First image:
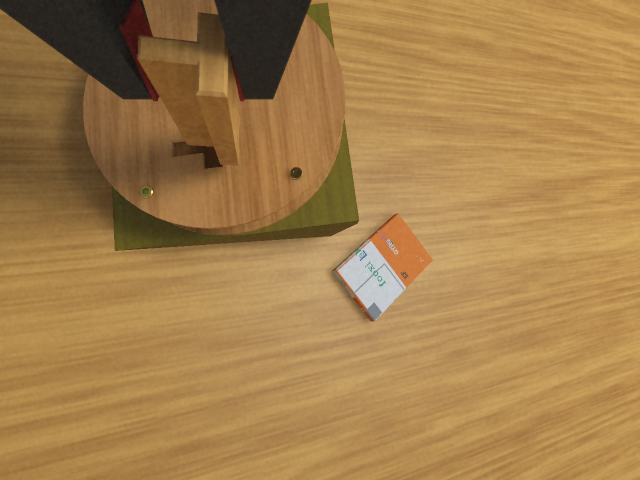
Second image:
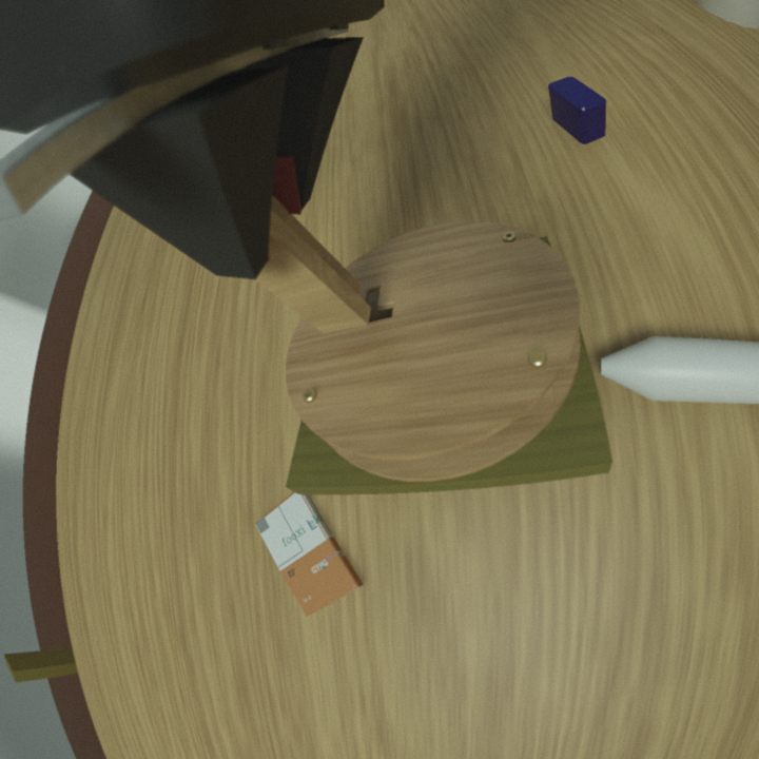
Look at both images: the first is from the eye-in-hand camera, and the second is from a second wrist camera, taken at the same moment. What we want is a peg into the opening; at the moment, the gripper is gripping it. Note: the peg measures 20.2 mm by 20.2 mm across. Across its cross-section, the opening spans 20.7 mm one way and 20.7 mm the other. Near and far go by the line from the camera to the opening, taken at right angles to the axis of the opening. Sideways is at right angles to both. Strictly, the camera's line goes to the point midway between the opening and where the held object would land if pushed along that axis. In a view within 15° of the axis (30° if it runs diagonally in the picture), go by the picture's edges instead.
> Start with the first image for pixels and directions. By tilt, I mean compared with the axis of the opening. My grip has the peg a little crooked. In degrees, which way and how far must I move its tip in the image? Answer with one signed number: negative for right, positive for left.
-10°
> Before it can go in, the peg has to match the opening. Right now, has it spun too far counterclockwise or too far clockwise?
clockwise
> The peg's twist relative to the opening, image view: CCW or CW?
CW
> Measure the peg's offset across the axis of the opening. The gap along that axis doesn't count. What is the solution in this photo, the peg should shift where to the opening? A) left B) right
A
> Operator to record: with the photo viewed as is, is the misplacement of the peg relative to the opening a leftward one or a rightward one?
Rightward
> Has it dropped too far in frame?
Yes
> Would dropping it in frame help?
No
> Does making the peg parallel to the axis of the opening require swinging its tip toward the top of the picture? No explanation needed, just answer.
No
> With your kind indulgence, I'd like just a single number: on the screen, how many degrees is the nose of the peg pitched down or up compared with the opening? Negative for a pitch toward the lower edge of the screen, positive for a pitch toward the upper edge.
+5°
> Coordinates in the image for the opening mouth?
[195, 146]
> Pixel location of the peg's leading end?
[214, 140]
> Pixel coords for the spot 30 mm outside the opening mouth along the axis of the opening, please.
[166, 112]
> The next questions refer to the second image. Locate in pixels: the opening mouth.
[370, 304]
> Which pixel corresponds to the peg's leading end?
[351, 307]
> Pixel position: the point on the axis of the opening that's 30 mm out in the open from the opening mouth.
[335, 247]
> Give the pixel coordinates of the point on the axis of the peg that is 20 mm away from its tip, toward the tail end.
[318, 277]
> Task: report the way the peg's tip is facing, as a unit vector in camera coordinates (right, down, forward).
[0.51, 0.40, 0.76]
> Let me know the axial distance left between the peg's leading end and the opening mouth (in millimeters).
8.9
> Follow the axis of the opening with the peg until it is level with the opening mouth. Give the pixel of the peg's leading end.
[361, 323]
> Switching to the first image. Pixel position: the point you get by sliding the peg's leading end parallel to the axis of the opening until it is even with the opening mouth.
[219, 148]
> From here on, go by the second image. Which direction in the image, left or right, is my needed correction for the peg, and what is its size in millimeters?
Right, 7.2 mm
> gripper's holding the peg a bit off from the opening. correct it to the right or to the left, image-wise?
to the right
